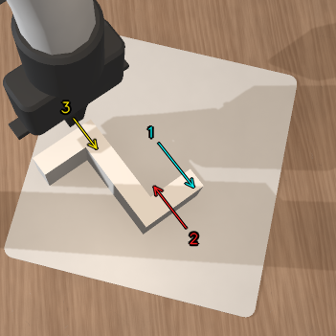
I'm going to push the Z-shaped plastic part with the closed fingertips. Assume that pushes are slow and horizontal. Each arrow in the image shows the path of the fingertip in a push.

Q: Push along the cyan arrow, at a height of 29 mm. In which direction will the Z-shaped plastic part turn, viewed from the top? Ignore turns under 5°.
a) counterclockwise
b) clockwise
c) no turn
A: b
